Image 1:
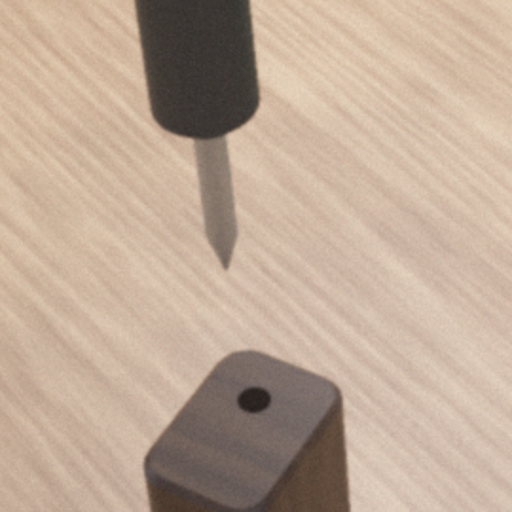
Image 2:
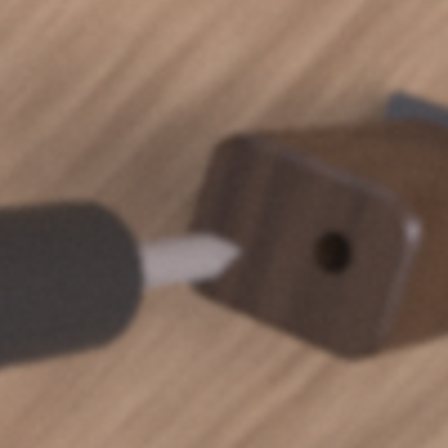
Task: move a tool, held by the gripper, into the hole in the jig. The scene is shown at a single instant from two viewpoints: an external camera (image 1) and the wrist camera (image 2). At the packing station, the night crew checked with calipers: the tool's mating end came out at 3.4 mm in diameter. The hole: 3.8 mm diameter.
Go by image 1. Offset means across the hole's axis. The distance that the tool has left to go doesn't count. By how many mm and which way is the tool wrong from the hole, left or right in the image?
1.4 mm left
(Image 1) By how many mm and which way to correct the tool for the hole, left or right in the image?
1.4 mm right
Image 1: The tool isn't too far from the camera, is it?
Yes, it is.
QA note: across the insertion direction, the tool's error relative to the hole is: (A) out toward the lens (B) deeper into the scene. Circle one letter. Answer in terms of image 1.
B
